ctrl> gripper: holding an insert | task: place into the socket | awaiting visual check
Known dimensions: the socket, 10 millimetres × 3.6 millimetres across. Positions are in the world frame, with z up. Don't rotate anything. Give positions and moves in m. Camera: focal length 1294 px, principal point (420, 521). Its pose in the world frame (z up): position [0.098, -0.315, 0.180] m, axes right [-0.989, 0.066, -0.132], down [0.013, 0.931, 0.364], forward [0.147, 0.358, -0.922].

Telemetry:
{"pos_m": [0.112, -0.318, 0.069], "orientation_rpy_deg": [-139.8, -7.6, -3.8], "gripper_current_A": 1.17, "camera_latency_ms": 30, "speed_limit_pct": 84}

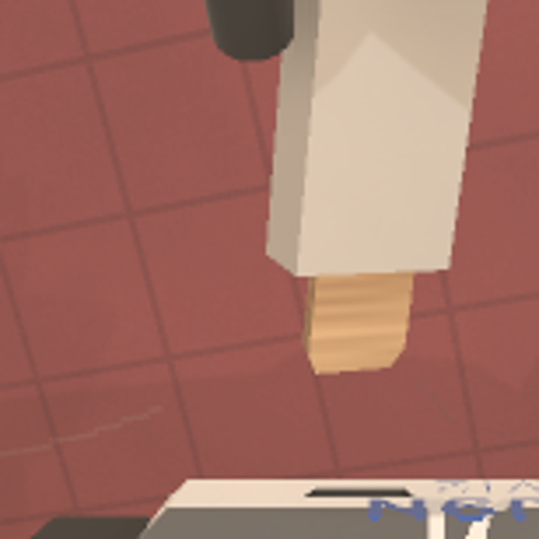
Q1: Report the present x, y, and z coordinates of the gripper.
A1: [0.112, -0.318, 0.069]
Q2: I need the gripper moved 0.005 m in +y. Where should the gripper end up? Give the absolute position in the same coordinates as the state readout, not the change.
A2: [0.112, -0.313, 0.069]
